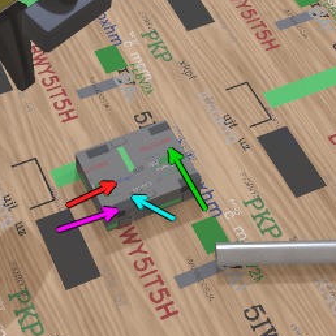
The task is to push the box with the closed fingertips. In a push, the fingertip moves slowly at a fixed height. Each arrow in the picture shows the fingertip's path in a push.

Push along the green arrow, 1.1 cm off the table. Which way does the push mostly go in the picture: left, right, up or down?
up

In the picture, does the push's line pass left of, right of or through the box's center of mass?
Right of it

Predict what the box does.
It slides, and turns counterclockwise by about 45° (seen from above).
